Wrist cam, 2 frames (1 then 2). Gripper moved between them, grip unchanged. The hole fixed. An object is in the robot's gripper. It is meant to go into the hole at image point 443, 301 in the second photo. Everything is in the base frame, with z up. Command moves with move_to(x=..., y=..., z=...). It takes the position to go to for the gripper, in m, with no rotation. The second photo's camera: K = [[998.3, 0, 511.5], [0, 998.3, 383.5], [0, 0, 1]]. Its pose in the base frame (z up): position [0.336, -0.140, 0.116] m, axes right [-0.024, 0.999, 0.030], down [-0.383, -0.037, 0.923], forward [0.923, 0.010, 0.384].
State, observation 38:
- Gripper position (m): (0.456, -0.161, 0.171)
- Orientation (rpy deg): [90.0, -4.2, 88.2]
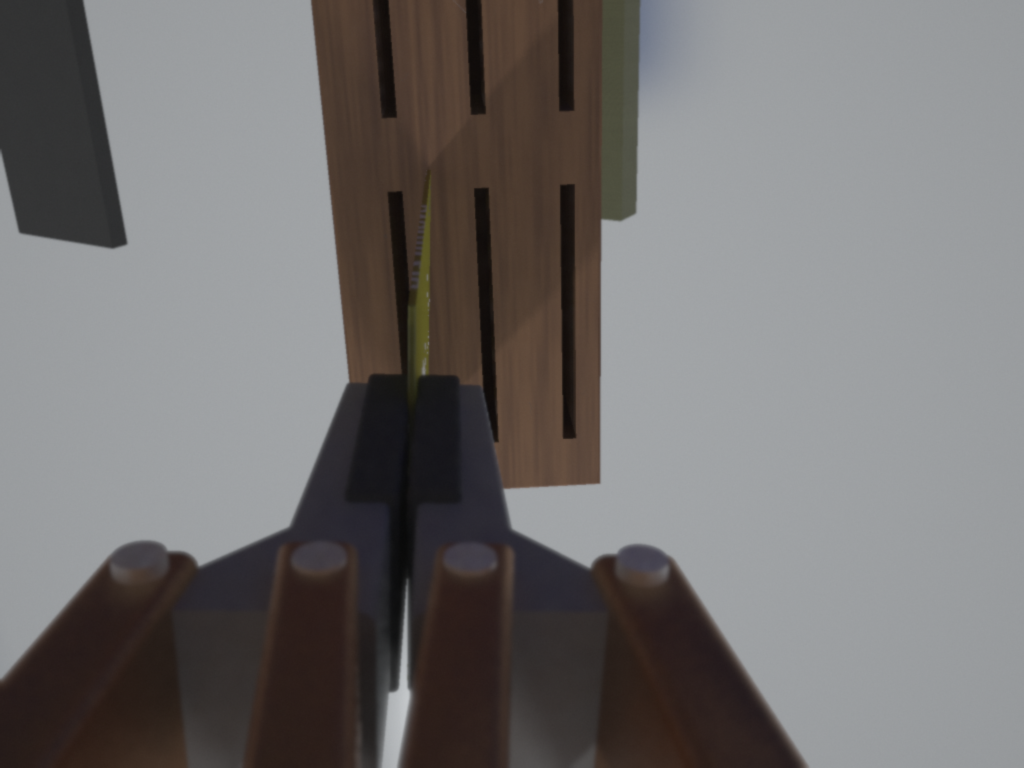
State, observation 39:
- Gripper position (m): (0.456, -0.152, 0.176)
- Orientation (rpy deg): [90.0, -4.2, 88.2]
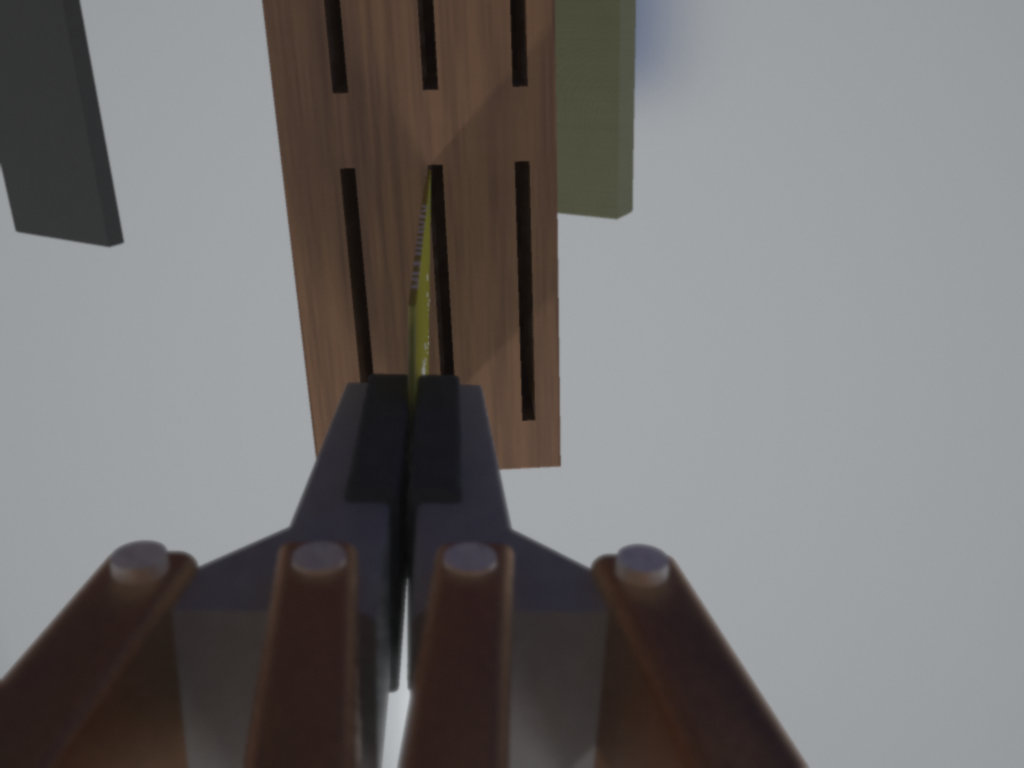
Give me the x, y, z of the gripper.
(0.456, -0.152, 0.176)

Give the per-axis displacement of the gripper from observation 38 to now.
(0.000, 0.009, 0.005)

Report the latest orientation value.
[90.0, -4.2, 88.2]

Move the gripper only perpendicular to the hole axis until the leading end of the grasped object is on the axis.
move_to(x=0.456, y=-0.149, z=0.176)
